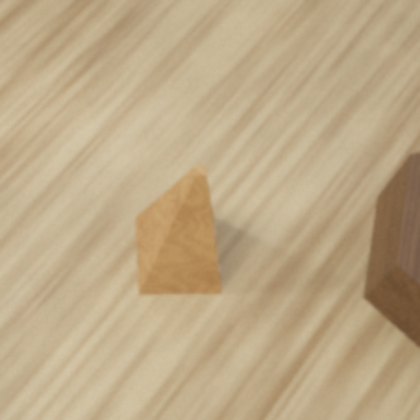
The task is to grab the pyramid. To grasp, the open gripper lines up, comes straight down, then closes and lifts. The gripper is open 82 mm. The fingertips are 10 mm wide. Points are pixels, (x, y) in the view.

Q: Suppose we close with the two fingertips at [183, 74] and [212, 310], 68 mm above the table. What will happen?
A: It's held firmly, and lifts cleanly.
